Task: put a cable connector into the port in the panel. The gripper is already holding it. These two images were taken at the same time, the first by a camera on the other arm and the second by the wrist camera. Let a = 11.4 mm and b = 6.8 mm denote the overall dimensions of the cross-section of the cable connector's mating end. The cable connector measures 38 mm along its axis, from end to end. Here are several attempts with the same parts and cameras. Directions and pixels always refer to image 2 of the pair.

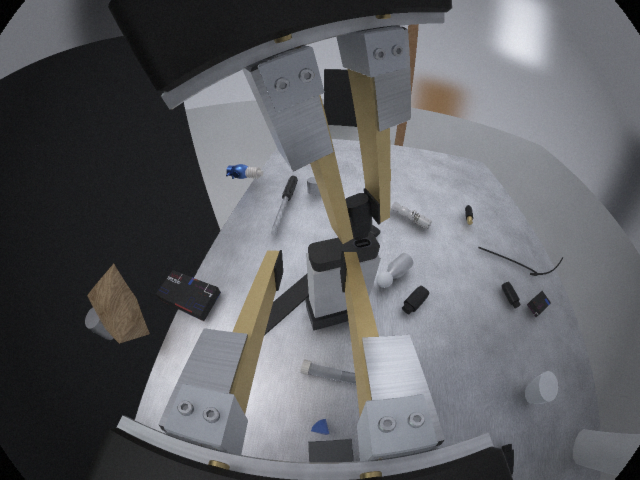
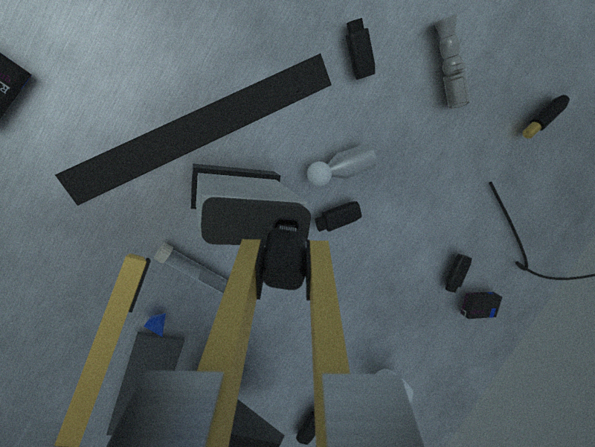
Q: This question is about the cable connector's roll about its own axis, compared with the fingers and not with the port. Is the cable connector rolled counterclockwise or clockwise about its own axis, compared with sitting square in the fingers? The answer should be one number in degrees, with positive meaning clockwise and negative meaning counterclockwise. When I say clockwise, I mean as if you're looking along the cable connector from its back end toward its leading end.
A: 9.0
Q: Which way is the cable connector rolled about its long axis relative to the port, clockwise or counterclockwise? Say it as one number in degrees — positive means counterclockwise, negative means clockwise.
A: -0.9
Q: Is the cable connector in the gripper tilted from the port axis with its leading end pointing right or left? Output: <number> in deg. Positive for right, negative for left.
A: 17.4
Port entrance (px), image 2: (286, 227)

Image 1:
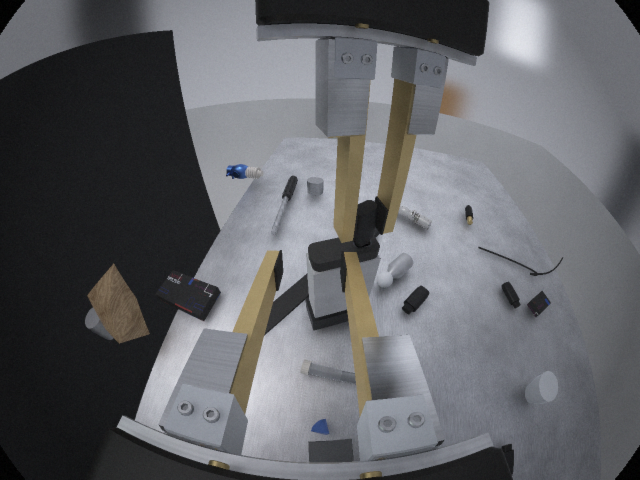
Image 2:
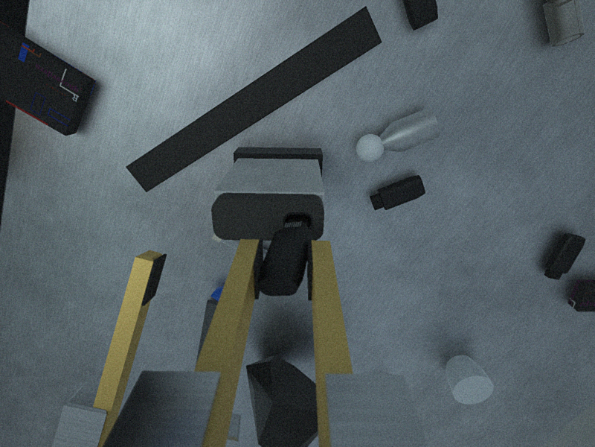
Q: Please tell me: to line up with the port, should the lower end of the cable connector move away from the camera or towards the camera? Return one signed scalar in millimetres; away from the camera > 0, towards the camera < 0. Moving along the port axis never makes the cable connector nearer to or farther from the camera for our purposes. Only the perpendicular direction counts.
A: -1.4
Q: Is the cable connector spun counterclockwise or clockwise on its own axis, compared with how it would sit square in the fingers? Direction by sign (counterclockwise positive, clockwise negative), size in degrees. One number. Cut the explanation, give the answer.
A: 12.7
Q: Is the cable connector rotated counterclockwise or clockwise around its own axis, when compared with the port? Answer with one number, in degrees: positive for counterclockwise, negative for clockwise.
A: 11.8
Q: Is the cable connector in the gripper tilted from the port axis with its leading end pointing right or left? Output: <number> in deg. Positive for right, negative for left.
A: 9.2
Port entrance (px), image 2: (298, 222)

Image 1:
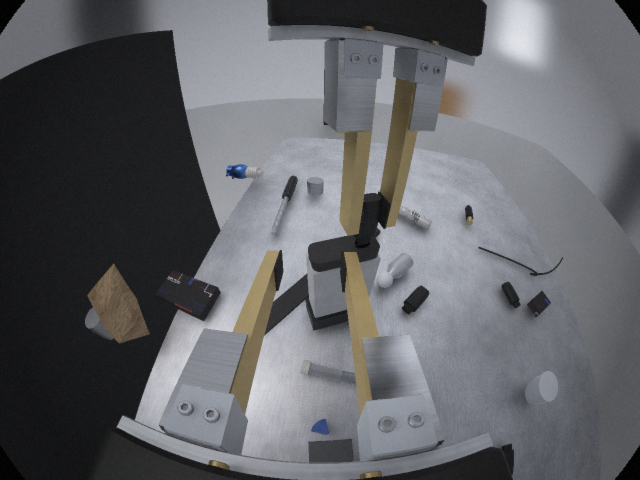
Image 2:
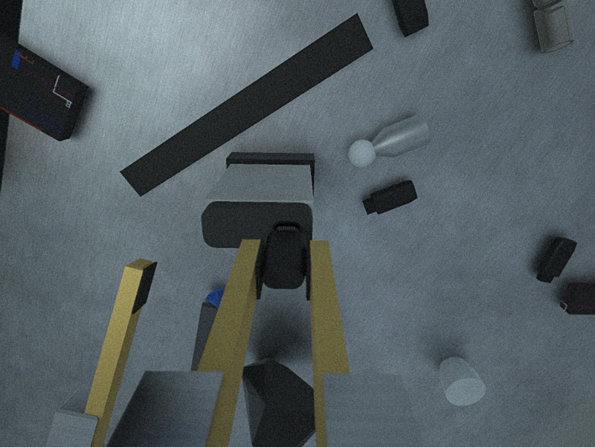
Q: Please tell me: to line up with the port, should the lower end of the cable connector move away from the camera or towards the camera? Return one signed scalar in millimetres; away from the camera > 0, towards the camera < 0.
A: 0.0
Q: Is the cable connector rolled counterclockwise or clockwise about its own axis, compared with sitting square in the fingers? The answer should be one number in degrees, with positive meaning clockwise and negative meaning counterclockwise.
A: 0.0
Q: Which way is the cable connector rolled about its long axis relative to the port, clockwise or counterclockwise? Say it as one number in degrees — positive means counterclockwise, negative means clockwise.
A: 0.0
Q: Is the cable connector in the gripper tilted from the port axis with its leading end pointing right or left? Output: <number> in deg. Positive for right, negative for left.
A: 0.0
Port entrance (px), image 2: (287, 230)

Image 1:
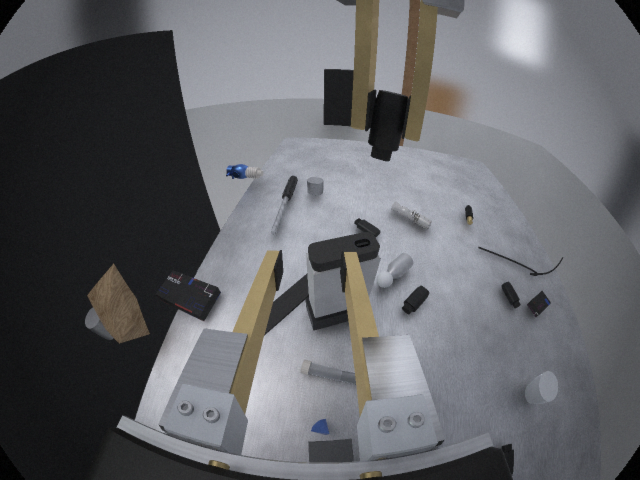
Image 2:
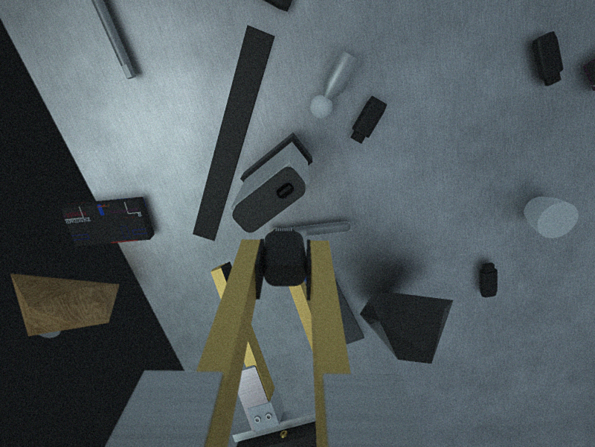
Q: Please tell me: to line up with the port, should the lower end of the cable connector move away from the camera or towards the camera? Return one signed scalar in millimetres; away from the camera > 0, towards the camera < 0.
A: 1.9
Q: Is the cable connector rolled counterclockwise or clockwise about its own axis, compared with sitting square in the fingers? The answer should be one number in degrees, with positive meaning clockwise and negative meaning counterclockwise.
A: 0.4
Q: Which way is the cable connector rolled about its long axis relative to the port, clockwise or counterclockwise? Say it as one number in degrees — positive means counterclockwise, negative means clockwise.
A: -39.7
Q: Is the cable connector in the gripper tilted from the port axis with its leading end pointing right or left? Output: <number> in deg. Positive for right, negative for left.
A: -3.0
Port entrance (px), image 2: (285, 190)
